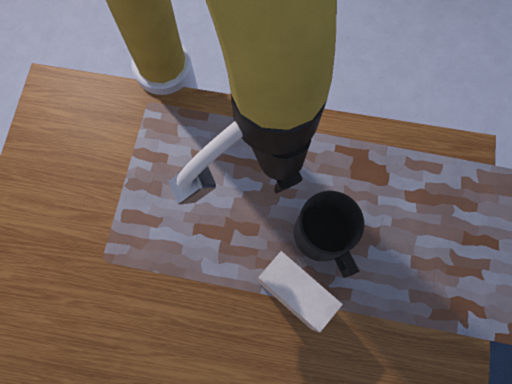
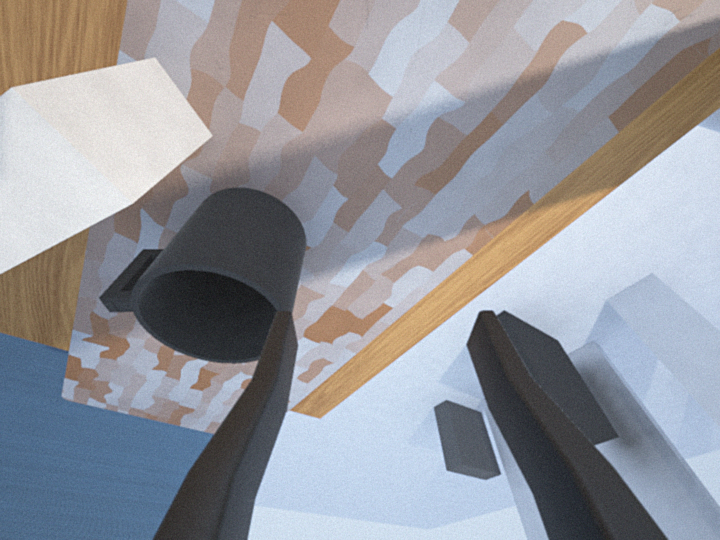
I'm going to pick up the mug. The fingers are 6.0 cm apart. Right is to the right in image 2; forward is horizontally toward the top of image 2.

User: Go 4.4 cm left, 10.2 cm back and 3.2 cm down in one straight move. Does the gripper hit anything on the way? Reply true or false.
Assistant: false
